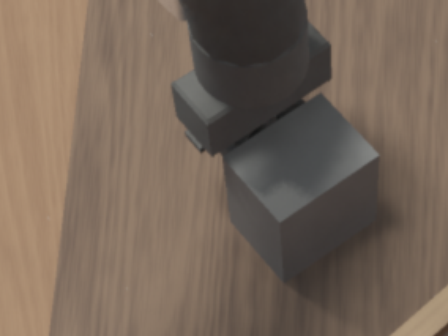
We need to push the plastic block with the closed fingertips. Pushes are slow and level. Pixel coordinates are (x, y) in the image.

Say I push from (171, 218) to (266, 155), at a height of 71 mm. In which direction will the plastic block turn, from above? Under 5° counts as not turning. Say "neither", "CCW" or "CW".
CW
